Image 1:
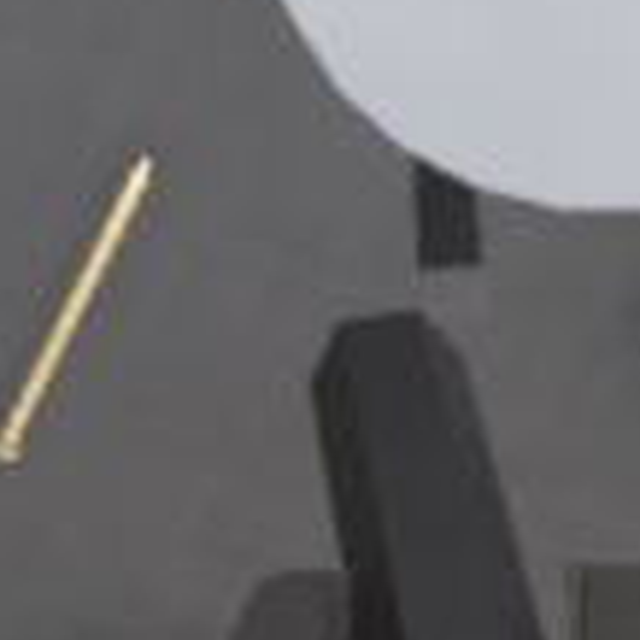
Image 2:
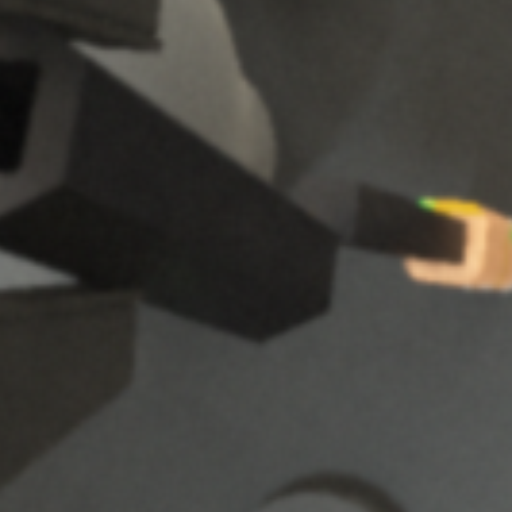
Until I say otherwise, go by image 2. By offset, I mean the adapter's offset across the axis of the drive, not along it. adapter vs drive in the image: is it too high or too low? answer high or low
low
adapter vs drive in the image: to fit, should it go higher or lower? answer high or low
high
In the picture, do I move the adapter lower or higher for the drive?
Move it higher in the picture.
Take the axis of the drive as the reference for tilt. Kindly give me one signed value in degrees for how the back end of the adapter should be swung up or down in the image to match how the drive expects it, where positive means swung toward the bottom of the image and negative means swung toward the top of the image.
+8°
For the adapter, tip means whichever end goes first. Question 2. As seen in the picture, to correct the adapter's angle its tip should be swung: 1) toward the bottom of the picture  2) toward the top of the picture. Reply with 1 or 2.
2
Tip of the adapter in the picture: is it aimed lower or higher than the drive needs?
lower
